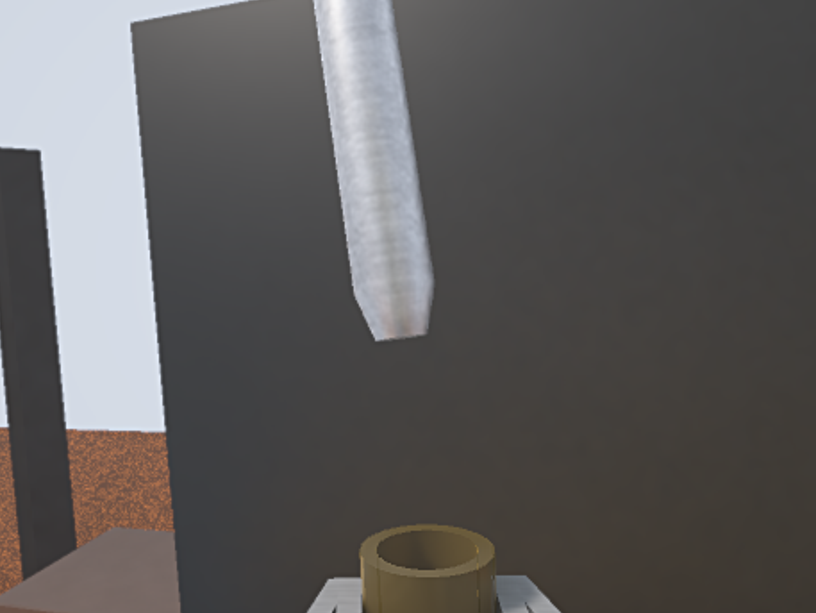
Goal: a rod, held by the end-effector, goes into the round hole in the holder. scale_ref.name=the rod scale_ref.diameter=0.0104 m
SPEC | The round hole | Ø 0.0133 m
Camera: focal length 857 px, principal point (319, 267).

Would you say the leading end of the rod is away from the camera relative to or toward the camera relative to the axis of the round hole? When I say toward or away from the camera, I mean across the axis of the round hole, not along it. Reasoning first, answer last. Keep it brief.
Leading end at (401, 337), round hole at (426, 548)
Gap along the axis ≈ 28.2 mm
Pushed straight in, it lands at (410, 555)
Its miss has a component of 6.3 px toward the camera
Scale that way ≈ 3.05 px/mm
Offset = 6.3 / 3.05 = 2.1 mm
Answer: toward
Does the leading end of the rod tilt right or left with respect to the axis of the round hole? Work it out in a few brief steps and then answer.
Leading end at (401, 337)
30 mm back along its center line: (368, 110)
If it were straight, that would be at (391, 98)
The difference has a component of 24.8 px left
At about 7.83 px/mm, that's 24.8 / 7.83 = 3.2 mm
Its rear end leans asin(3.2 / 30) = 6° that way, so its leading end points right
Answer: right
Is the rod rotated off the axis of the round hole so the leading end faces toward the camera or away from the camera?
toward
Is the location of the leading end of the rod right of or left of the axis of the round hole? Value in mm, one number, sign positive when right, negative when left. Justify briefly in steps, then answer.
Leading end at (401, 337), round hole at (426, 548)
Gap along the axis ≈ 28.2 mm
Pushed straight in, it lands at (410, 555)
Its miss has a component of 16.7 px left
Scale that way ≈ 7.75 px/mm
Offset = 16.7 / 7.75 = 2.2 mm
Answer: -2.2
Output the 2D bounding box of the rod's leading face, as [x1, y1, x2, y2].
[376, 333, 427, 341]
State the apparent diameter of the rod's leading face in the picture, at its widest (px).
52 px
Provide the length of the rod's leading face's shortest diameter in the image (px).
2 px
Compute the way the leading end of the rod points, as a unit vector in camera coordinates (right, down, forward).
[0.13, 0.98, -0.14]
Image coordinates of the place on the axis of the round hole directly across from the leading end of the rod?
(418, 334)
